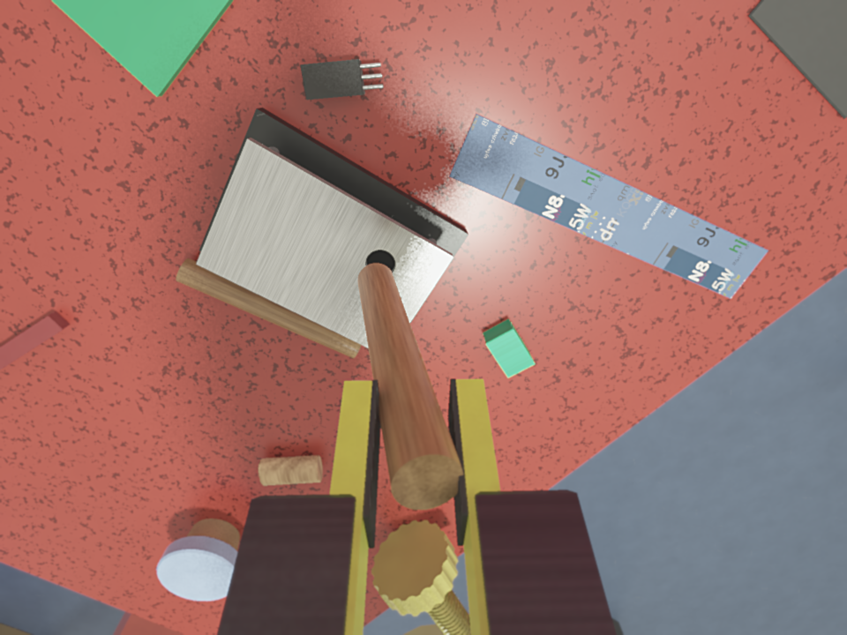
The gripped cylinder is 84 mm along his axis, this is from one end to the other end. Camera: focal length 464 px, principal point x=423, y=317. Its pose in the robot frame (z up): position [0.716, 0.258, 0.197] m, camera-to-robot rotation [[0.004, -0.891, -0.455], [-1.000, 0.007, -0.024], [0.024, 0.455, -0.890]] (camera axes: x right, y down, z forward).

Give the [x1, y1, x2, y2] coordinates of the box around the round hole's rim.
[365, 249, 395, 278]
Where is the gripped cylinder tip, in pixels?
x=375, y=280
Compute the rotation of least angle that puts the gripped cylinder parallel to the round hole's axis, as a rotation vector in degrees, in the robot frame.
[-9, -1, 0]
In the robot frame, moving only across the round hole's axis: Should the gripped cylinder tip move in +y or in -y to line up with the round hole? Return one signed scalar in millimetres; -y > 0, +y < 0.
-0.7
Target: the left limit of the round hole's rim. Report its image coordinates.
x=365, y=261
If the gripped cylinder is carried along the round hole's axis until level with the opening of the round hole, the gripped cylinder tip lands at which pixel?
x=381, y=246
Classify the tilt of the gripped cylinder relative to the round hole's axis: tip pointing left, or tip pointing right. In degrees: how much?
Left, 9°
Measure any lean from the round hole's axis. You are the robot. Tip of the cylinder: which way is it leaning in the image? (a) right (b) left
b
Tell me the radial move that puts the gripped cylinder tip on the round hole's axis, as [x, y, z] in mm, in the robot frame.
[-7.2, 0.7, 0.0]
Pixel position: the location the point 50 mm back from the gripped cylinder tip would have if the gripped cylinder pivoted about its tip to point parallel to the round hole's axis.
x=359, y=369
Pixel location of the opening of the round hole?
x=380, y=264
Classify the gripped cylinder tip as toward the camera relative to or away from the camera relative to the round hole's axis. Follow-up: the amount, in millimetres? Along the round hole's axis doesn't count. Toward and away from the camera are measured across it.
Toward, 7.2 mm
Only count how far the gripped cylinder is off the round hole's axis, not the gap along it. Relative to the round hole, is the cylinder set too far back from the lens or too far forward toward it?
Too far forward toward the lens, 7.2 mm.
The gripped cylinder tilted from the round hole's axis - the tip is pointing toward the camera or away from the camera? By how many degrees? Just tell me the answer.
Away, 3°
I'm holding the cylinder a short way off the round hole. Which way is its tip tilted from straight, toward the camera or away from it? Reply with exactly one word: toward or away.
away
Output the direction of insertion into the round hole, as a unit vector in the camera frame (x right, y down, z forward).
[-0.02, -0.45, 0.89]
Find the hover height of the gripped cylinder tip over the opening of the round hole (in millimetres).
33.3 mm
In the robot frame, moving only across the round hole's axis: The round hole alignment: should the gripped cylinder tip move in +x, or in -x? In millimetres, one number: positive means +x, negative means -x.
-7.2
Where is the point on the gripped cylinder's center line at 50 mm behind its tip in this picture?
x=397, y=365
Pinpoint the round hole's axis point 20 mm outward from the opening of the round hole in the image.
x=377, y=284
